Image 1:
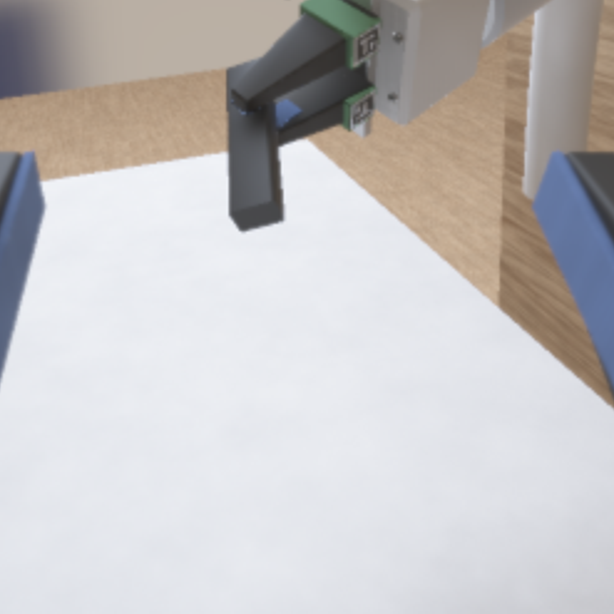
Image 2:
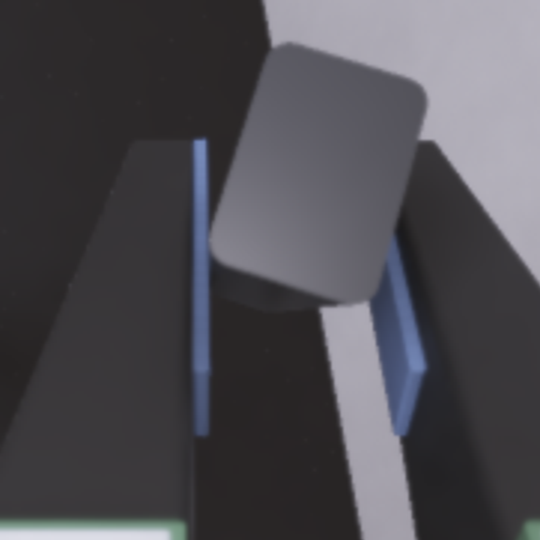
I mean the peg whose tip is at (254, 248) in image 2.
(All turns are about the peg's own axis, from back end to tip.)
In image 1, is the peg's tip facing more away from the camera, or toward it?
Toward
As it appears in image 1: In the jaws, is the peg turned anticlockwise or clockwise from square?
Anticlockwise
